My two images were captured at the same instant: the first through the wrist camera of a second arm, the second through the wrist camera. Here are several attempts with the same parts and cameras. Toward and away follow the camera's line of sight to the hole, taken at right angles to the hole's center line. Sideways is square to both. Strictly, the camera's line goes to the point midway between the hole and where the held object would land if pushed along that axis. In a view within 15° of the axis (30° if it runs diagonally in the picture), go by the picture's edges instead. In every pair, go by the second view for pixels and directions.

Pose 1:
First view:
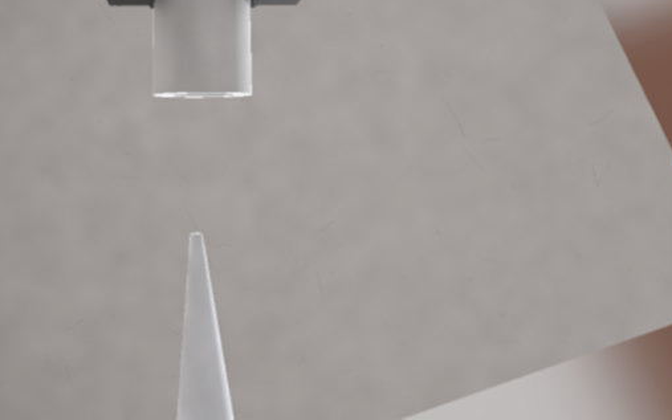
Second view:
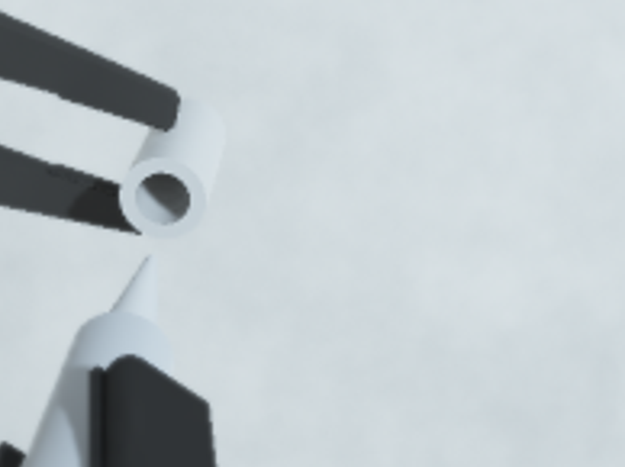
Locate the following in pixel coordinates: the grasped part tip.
(151,259)

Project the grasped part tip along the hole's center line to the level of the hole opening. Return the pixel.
(171,207)

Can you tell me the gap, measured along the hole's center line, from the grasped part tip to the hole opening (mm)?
24

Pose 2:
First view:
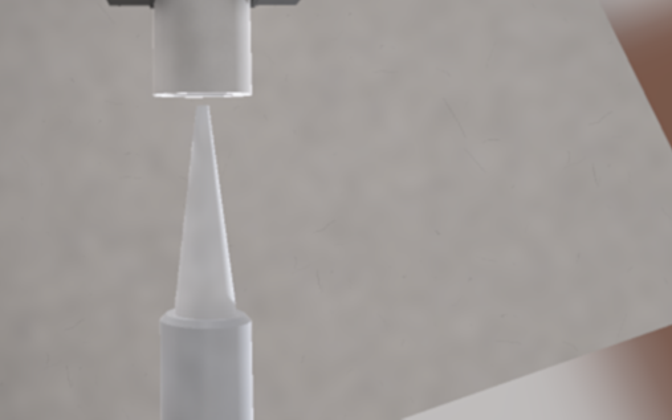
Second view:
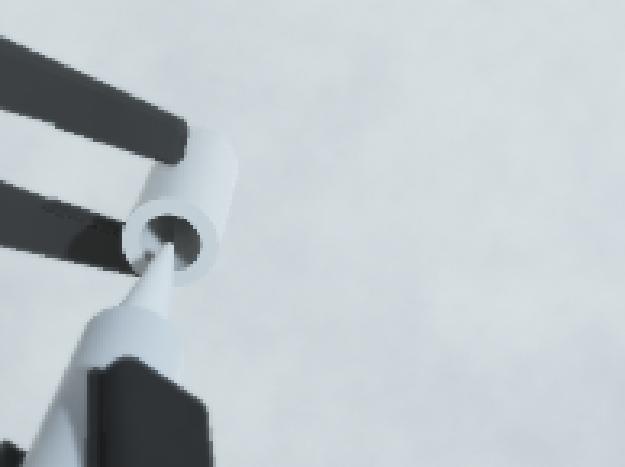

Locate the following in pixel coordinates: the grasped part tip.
(168,247)

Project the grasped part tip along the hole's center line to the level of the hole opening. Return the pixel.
(170,243)

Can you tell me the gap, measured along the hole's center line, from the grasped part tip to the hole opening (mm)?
2

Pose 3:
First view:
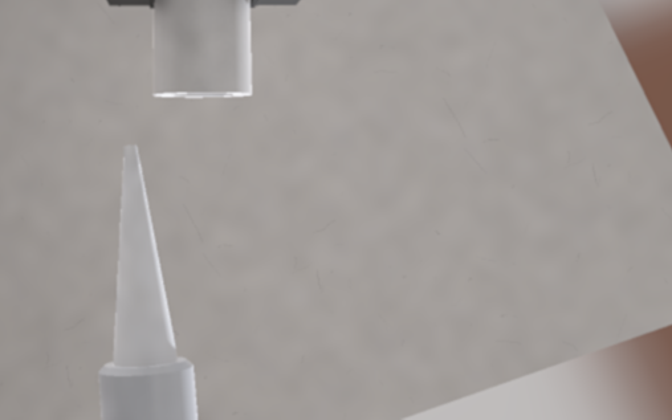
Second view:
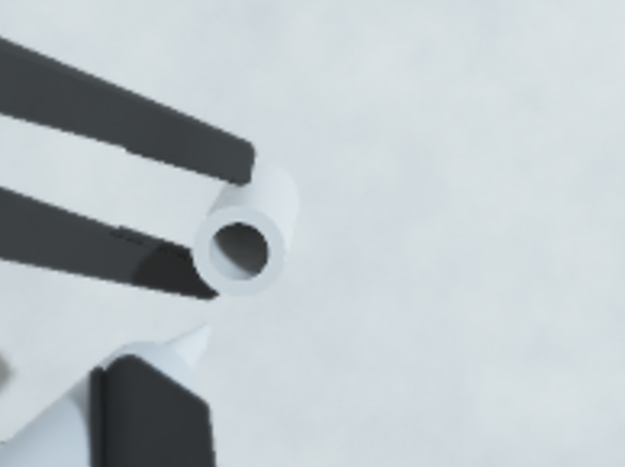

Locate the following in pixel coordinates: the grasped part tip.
(206,329)

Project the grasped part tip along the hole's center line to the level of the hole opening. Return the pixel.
(213,312)

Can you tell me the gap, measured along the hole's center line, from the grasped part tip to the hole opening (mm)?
9

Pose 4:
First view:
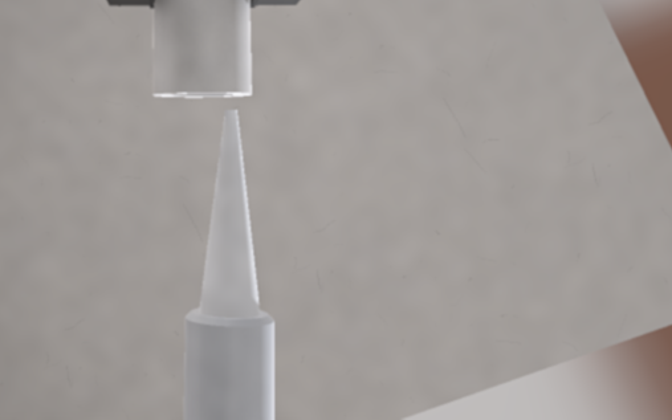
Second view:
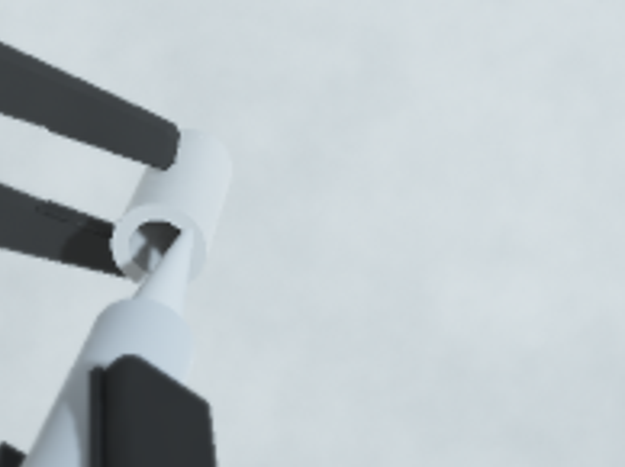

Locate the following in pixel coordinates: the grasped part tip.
(187,233)

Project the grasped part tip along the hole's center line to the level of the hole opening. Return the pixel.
(190,227)

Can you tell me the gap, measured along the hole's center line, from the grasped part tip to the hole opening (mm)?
3
